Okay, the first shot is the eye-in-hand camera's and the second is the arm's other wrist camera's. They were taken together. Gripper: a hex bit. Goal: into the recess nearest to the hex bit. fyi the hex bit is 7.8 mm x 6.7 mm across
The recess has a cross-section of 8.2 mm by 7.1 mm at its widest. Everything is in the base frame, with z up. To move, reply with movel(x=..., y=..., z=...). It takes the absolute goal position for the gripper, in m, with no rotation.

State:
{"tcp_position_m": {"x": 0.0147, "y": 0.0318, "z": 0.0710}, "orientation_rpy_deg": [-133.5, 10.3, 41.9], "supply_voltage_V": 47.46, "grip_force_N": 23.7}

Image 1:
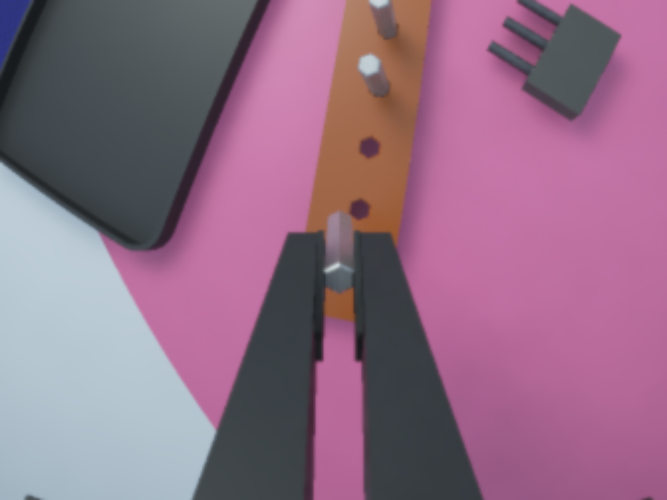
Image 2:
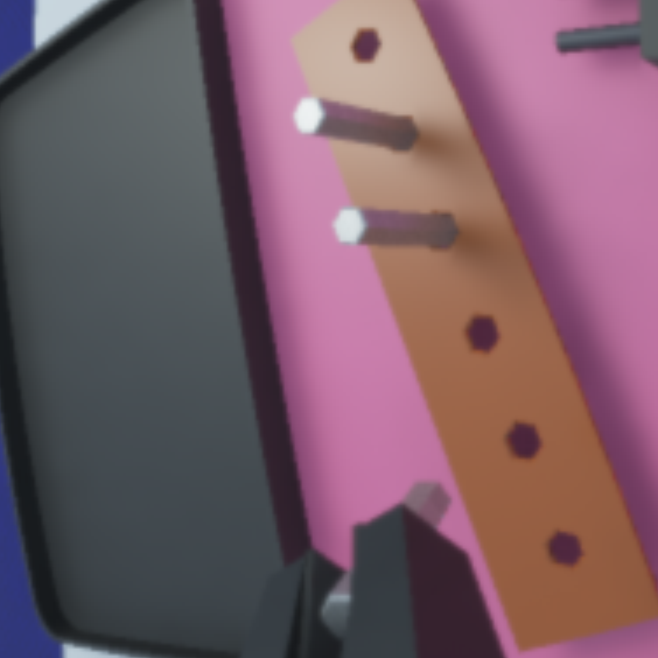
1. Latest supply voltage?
47.46 V
